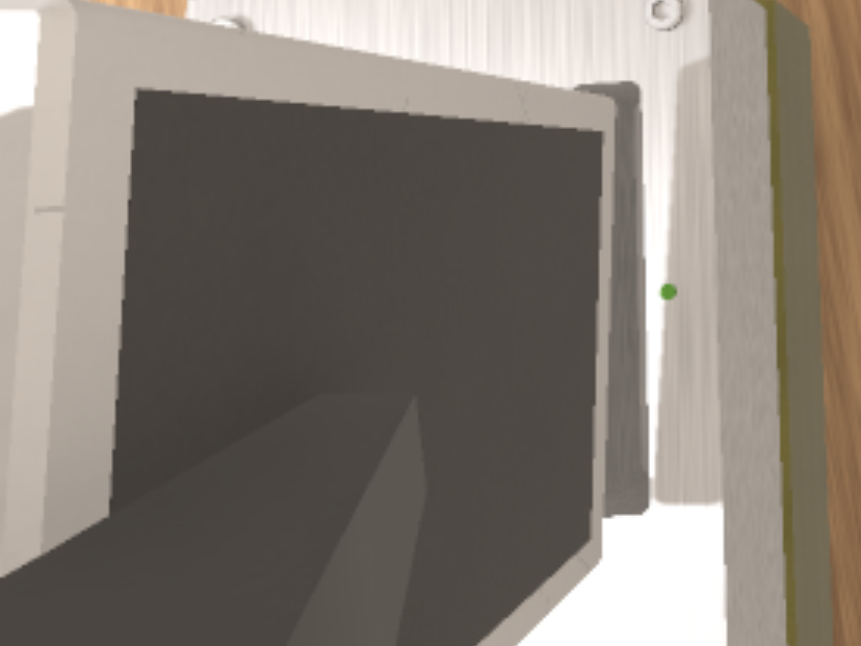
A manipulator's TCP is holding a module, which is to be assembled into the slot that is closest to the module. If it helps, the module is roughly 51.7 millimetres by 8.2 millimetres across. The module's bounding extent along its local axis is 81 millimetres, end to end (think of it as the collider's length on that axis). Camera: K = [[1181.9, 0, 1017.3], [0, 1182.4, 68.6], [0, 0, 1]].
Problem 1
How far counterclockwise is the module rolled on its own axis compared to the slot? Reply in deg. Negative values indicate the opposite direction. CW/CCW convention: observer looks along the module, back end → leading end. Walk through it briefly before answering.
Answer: Across its leading end, its midline runs from (567, 555) to (581, 104)
Matched to the slot, that would run from (581, 554) to (568, 104)
So it's rolled about 3° clockwise
Final answer: -3
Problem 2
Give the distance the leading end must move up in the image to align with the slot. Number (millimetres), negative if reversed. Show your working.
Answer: Leading end at (574, 326), slot at (609, 295)
Gap along the axis ≈ 11.9 mm
Pushed straight in, it lands at (612, 316)
Its miss has a component of 21.7 px down in the image
Scale that way ≈ 8.25 px/mm
Offset = 21.7 / 8.25 = 2.6 mm
Final answer: 2.6
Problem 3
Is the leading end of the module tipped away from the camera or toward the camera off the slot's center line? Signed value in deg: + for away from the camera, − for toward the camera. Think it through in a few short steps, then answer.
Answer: If it were straight, the module would be seen about 22° from end-on
It's seen about 20° from end-on
Its back end leans 22 - 20 = 2° toward the camera, so its leading end points away from the camera
Final answer: 2
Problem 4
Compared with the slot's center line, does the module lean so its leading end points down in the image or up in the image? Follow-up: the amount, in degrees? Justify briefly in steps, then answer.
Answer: Leading end at (574, 326)
50 mm back along its center line: (323, 422)
If it were straight, that would be at (297, 397)
The difference has a component of 30.5 px down in the image
At about 14.48 px/mm, that's 30.5 / 14.48 = 2.1 mm
Its back end leans asin(2.1 / 50) = 2° that way, so its leading end points up in the image
Final answer: up, 2°
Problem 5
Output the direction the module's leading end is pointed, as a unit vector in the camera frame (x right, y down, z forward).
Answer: [-0.02, 0.08, 1.00]
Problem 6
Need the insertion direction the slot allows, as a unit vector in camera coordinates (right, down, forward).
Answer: [0.02, 0.12, 0.99]
